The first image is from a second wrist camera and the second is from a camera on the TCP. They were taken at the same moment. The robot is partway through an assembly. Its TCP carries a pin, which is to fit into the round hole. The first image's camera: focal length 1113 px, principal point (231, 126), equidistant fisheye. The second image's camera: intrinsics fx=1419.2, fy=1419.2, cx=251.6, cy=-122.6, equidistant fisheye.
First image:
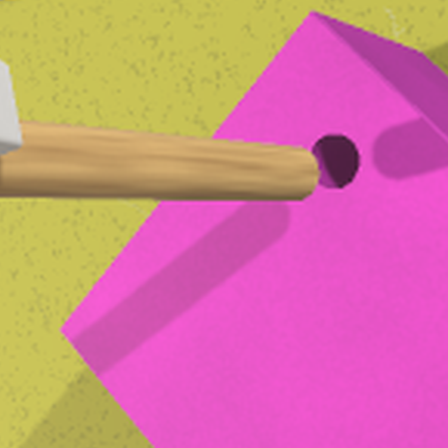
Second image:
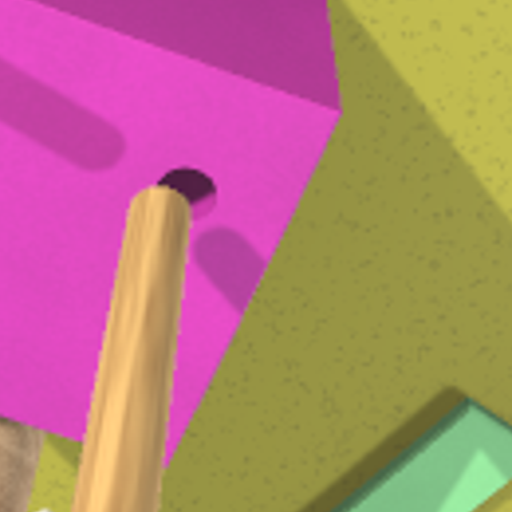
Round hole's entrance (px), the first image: (334, 161)
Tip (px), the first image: (294, 173)
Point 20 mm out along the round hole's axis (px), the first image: (257, 153)
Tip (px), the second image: (160, 213)
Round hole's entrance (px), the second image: (185, 195)
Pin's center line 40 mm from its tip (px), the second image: (123, 452)
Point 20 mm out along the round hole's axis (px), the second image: (178, 298)
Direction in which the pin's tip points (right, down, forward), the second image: [0.02, -0.27, 0.96]
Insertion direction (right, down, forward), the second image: [-0.01, -0.31, 0.95]
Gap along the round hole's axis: 6 mm
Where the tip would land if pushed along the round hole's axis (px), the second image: (163, 183)
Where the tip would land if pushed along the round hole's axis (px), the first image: (317, 175)

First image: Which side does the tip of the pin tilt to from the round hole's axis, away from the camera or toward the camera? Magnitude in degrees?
Toward, 2°

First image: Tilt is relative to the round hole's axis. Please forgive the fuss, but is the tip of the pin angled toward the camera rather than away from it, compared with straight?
Yes

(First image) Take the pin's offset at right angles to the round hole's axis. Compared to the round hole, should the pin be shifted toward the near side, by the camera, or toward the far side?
Toward the near side, 2 mm.

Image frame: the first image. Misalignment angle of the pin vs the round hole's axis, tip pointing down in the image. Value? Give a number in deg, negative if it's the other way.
-1

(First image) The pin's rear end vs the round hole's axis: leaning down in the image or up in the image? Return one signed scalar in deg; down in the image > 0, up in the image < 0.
1
